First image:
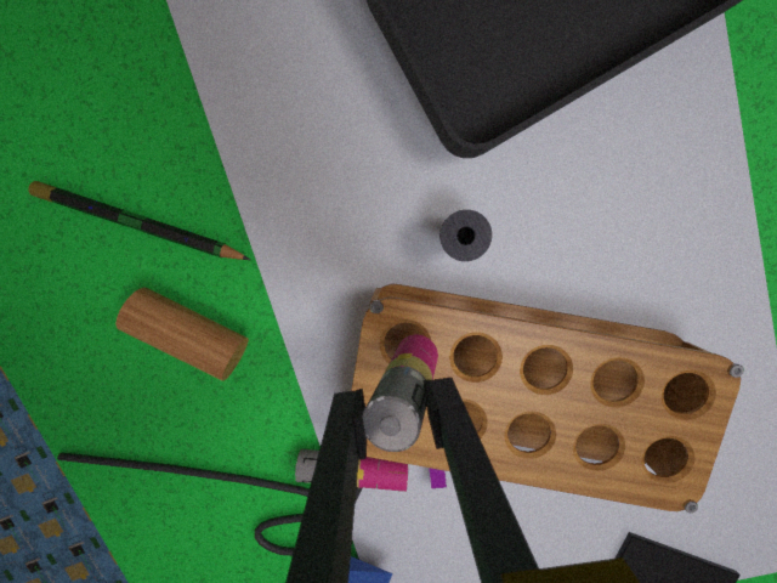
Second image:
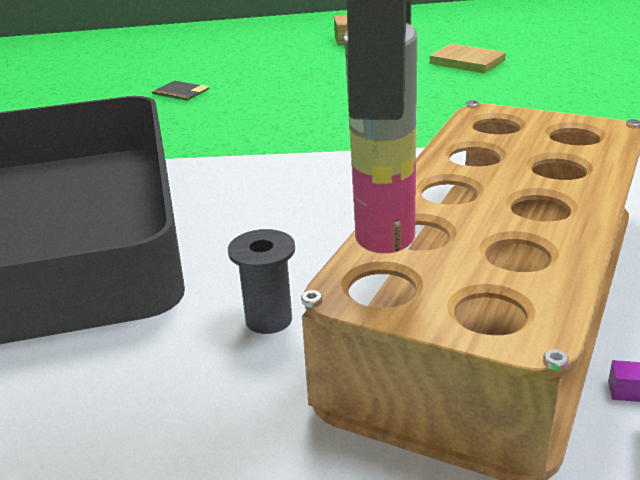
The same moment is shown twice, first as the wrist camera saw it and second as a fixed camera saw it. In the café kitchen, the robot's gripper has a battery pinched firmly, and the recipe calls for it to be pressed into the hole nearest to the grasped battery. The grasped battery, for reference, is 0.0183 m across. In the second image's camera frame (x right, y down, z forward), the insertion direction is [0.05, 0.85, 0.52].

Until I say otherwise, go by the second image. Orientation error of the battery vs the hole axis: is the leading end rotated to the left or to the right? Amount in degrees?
right, 1°

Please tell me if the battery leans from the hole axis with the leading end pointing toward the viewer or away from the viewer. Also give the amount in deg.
away, 8°

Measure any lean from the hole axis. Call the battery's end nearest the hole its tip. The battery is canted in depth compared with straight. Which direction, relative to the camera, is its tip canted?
Away from the camera

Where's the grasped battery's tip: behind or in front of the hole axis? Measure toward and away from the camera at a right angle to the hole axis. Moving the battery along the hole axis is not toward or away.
behind

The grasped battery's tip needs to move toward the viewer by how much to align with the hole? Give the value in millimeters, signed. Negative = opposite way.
5.3
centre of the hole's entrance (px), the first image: (405, 345)
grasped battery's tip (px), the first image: (417, 354)
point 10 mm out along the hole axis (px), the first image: (405, 351)
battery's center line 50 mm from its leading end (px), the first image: (398, 403)
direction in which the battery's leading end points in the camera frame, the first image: [0.19, -0.19, 0.96]
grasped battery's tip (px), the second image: (385, 235)
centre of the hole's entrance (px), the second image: (382, 283)
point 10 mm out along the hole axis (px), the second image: (382, 256)
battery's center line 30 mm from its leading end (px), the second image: (383, 151)
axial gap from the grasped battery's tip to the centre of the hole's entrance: 14.2 mm
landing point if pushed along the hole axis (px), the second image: (385, 273)
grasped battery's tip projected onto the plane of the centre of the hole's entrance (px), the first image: (416, 344)

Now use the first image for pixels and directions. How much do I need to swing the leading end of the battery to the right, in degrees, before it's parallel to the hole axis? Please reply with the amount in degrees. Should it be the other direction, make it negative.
-8
